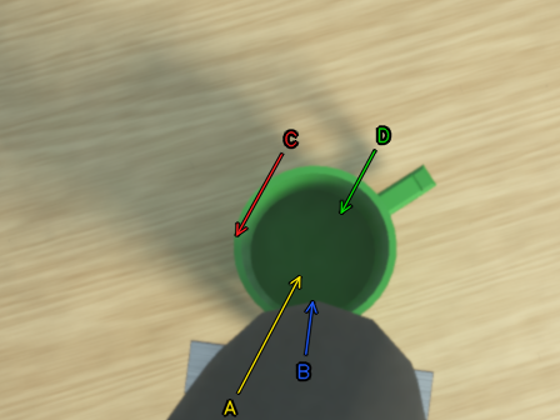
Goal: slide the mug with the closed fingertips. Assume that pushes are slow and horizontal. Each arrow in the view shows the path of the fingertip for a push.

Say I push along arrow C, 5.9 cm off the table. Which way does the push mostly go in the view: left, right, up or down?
down

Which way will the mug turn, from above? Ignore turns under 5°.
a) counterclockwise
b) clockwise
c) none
a
